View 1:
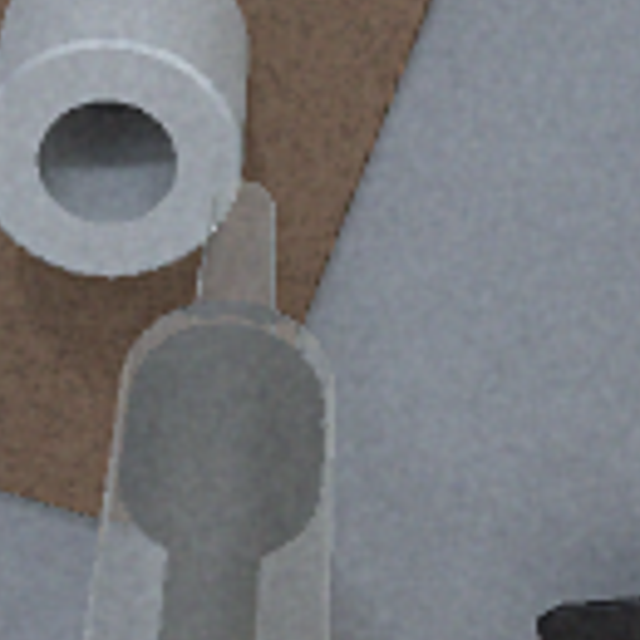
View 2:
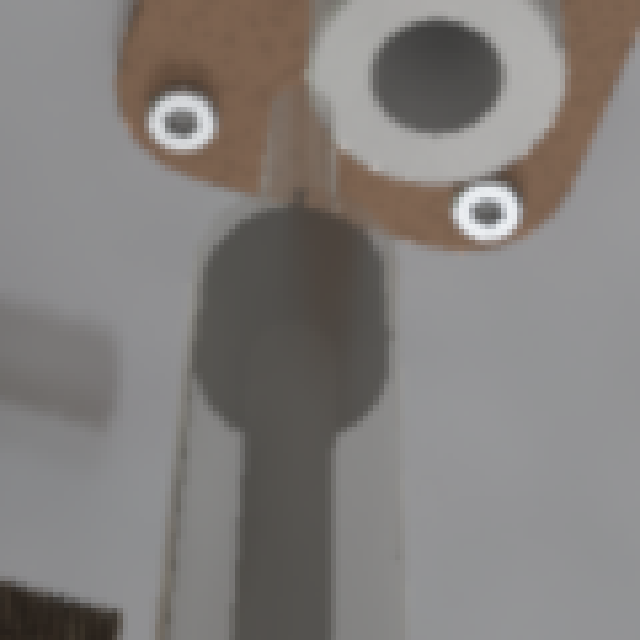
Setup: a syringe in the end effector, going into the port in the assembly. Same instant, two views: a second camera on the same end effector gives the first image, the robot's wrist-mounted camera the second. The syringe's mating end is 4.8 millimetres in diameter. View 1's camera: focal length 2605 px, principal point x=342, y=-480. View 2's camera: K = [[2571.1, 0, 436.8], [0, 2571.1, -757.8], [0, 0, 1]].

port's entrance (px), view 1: x=107, y=162
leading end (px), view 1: x=243, y=207
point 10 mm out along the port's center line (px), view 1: x=93, y=255
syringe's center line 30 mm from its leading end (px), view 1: x=211, y=579
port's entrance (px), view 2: x=437, y=77
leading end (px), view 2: x=301, y=113
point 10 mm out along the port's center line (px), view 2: x=438, y=178
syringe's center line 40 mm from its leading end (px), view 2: x=283, y=597
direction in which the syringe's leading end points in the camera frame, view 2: [-0.03, -0.23, 0.97]
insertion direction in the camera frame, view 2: [-0.01, -0.29, 0.96]
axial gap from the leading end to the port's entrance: 4.3 mm
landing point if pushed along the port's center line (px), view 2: x=304, y=71
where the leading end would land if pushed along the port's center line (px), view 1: x=245, y=169

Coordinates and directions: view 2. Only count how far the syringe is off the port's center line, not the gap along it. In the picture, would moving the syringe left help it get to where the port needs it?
No

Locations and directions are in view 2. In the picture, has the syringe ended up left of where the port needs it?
Yes

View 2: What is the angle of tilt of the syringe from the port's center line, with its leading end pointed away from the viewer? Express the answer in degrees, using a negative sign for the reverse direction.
4

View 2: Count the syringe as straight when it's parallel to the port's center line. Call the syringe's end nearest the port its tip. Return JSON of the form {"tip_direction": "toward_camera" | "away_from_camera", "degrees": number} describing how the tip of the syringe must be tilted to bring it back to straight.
{"tip_direction": "toward_camera", "degrees": 4}

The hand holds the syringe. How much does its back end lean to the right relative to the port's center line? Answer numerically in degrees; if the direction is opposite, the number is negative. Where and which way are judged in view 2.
1

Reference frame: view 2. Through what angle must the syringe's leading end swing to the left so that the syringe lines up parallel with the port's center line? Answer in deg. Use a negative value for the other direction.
-1

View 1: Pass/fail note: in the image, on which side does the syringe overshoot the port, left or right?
Right
